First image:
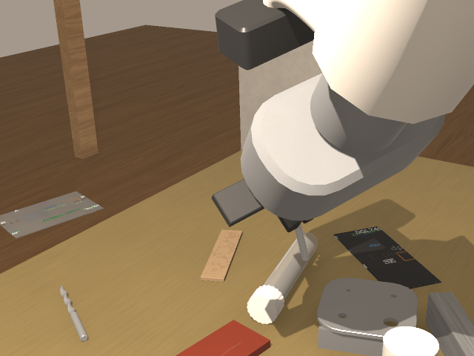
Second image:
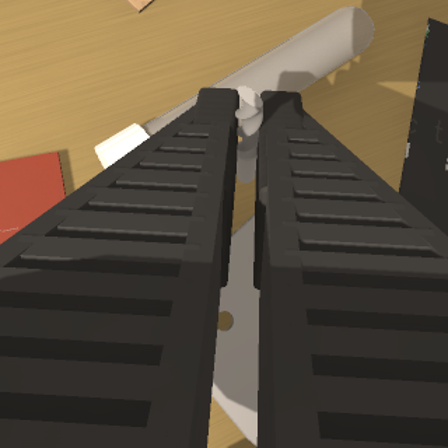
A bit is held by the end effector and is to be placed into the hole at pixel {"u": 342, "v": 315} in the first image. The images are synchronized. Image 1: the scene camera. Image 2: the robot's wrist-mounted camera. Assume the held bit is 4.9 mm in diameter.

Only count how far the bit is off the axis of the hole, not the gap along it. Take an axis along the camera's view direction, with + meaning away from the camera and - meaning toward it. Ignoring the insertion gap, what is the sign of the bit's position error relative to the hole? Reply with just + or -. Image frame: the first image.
+
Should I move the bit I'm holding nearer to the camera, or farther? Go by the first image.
I should move it nearer.
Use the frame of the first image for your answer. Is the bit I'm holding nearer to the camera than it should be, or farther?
It's farther than it should be.
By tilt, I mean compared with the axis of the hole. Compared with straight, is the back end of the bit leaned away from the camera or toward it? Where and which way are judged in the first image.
Toward the camera
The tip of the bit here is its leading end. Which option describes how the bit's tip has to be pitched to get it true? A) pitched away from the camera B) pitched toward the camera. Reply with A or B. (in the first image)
B
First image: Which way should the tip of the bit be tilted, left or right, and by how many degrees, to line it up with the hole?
Left, 12 degrees
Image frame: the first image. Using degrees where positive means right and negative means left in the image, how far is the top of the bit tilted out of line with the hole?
-12°
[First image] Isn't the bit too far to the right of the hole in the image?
No
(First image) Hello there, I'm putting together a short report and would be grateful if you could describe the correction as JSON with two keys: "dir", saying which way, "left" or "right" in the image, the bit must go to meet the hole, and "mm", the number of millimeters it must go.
{"dir": "right", "mm": 24.5}
